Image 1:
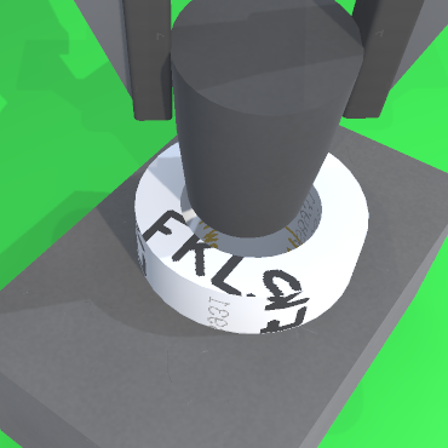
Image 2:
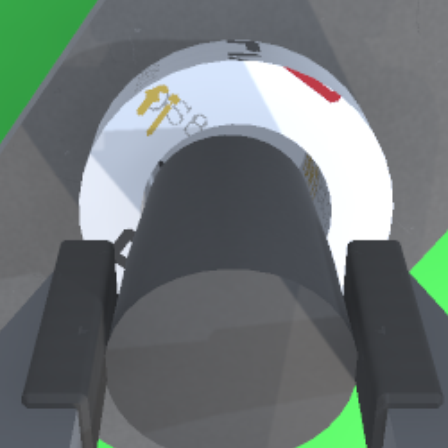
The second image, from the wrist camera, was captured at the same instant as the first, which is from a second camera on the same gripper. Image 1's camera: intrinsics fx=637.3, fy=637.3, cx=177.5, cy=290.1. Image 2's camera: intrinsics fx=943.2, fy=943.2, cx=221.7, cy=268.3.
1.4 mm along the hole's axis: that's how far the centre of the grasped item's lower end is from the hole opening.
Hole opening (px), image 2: x=236, y=216
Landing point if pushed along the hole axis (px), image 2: x=228, y=202
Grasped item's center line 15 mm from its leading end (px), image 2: x=230, y=290
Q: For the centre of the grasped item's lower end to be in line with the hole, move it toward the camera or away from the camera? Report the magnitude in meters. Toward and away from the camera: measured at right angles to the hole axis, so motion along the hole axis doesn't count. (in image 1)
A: 0.0014 m toward
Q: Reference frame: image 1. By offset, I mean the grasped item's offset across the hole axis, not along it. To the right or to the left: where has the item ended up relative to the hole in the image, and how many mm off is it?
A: To the left, 1.1 mm
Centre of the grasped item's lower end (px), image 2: x=229, y=207
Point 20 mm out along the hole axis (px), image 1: x=267, y=88
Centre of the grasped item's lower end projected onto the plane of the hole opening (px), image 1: x=244, y=195
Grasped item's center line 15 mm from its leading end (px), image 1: x=255, y=116
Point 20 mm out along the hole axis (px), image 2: x=243, y=302
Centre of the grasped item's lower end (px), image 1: x=245, y=188
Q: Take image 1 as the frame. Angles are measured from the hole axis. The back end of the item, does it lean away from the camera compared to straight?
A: No
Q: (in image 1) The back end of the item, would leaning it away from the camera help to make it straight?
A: Yes
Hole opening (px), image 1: x=250, y=202
